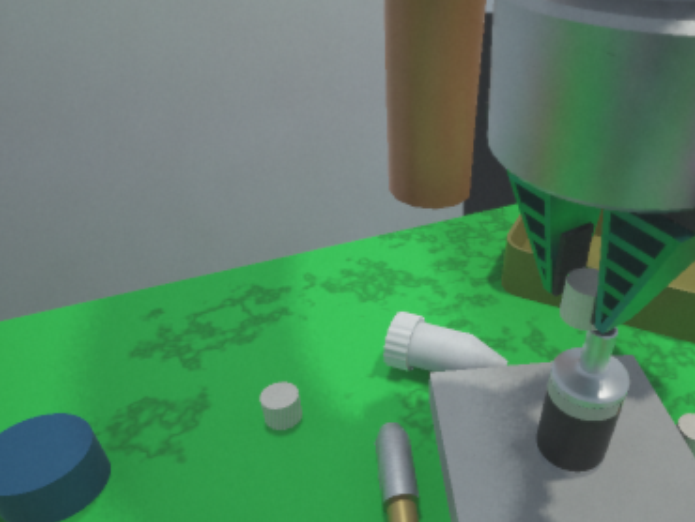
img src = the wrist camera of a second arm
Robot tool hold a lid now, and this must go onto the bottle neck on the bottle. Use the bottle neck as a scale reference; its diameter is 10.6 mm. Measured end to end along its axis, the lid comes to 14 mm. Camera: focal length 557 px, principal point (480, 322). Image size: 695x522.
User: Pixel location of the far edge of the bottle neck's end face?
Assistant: (605, 319)

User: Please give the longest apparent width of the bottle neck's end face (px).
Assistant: 30 px

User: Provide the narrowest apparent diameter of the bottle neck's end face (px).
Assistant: 18 px

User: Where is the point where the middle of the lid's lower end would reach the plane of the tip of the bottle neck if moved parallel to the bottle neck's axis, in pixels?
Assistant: (581, 323)

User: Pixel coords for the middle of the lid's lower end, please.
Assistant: (583, 315)

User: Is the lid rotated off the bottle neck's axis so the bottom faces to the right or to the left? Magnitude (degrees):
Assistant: 0°

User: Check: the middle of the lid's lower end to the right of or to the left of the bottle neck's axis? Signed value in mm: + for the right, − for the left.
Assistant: -7.9

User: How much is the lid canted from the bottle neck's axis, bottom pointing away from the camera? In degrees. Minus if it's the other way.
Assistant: 0

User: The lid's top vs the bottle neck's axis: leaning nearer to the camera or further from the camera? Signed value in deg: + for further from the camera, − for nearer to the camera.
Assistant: 0

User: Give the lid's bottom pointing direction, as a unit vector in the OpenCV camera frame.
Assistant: [-0.08, 0.77, 0.63]

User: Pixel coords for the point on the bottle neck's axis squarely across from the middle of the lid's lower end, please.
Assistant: (605, 320)

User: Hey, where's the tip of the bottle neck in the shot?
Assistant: (603, 328)

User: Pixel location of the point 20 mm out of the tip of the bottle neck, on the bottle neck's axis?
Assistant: (616, 282)
